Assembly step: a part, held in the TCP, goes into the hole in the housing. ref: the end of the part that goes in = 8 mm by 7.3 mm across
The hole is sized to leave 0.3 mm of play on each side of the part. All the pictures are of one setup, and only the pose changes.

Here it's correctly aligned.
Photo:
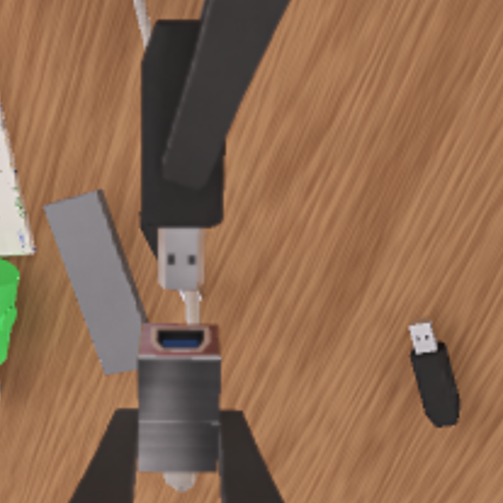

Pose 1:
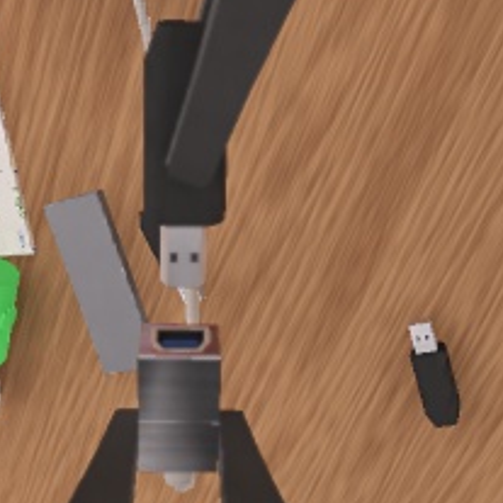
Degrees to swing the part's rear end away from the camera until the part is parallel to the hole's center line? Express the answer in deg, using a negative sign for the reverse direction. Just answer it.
0.0

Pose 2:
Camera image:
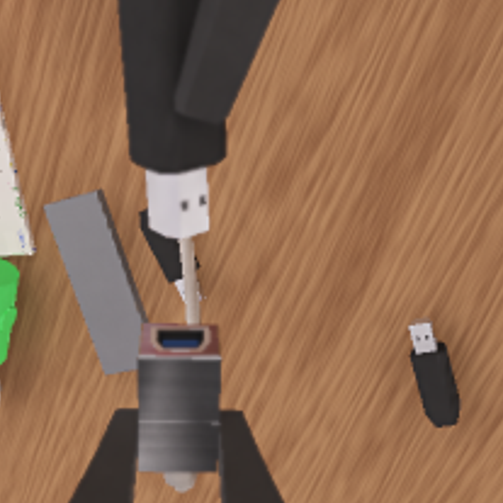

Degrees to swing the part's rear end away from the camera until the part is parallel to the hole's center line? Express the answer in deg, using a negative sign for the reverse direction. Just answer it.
4.3

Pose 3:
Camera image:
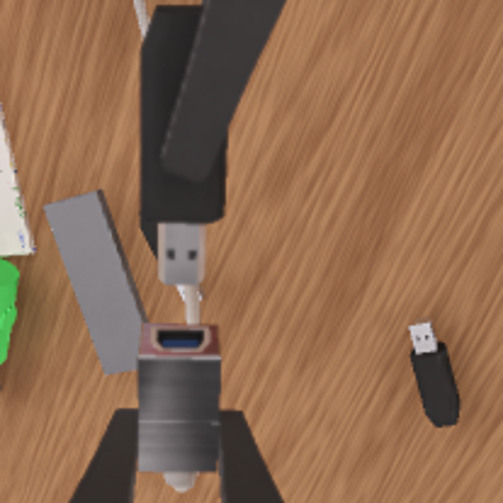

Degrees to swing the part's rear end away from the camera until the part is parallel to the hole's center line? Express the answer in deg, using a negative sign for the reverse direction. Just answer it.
3.2

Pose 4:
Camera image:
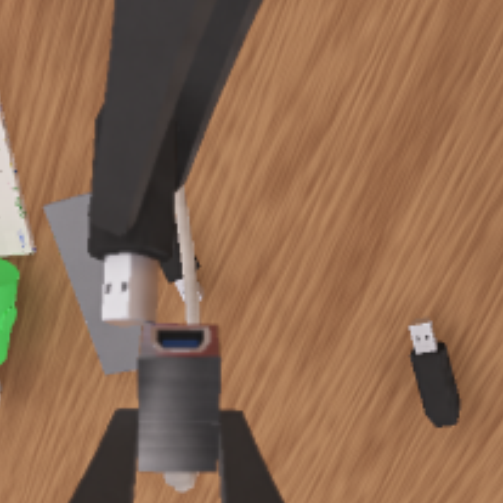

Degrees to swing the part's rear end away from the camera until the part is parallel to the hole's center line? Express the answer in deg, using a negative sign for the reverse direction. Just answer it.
-34.1

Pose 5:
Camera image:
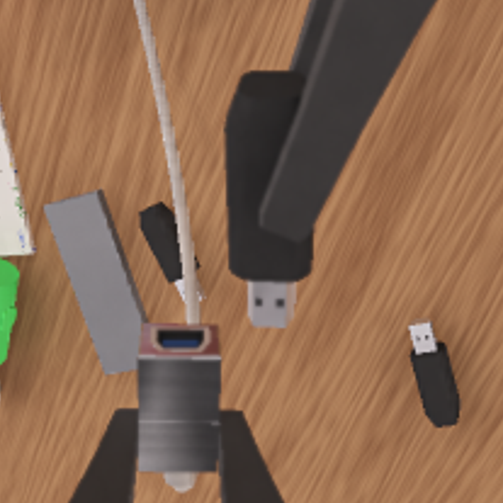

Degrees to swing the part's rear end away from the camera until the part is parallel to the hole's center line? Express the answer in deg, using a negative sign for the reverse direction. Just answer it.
16.8

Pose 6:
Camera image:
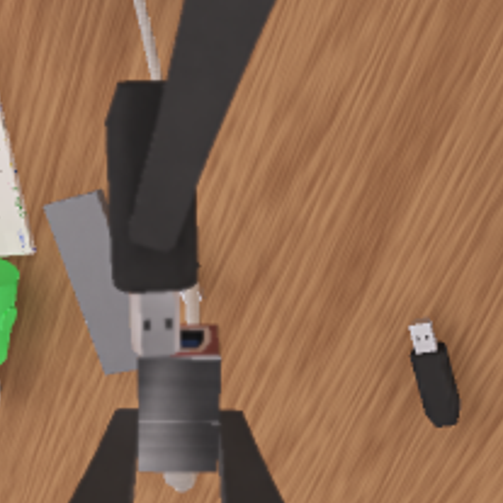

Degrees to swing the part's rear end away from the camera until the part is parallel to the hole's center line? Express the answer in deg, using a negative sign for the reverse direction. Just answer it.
-3.9

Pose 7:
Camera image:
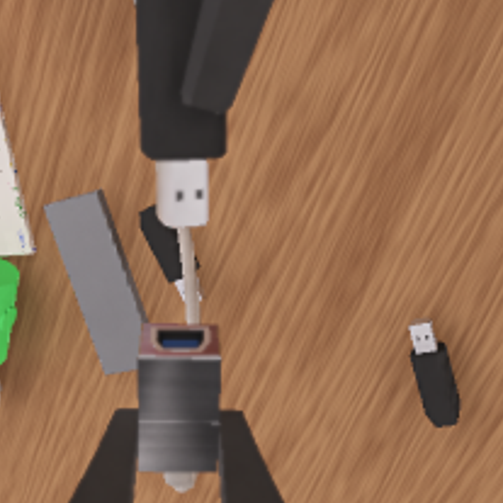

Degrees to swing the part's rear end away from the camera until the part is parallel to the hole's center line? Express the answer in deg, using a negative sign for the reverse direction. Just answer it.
-3.5
